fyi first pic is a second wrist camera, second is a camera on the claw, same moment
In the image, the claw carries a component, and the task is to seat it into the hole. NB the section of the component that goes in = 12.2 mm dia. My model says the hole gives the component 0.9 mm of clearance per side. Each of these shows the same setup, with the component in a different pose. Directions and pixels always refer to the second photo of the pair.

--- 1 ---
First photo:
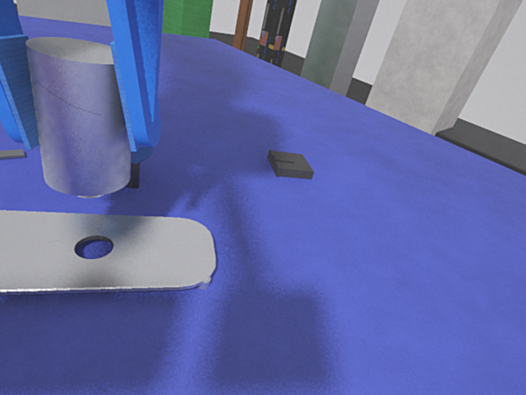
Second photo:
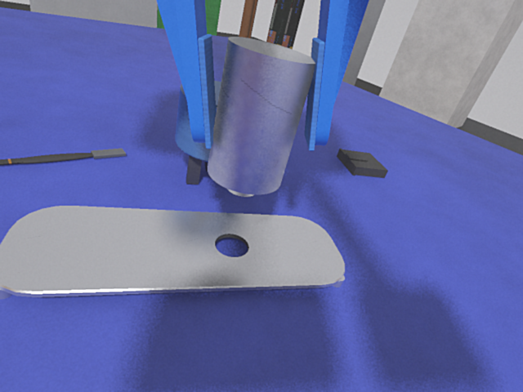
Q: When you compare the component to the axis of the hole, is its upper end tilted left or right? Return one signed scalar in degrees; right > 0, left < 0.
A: 0

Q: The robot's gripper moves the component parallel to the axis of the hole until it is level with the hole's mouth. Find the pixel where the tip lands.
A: [229, 241]

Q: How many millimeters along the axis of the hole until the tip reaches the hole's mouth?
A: 26.1 mm

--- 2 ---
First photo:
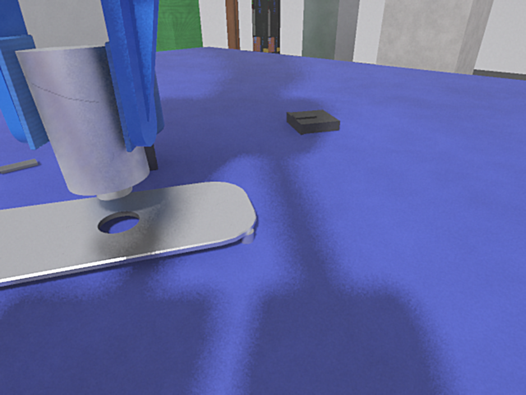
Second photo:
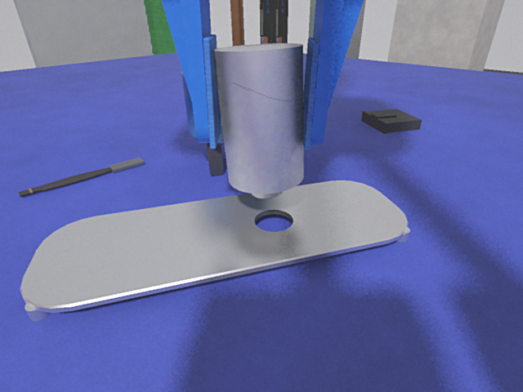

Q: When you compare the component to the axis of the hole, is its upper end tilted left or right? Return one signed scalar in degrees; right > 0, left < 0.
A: -3

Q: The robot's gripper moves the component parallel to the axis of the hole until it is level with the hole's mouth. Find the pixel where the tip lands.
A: [267, 209]

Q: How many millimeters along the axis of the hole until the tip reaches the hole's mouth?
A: 7.9 mm
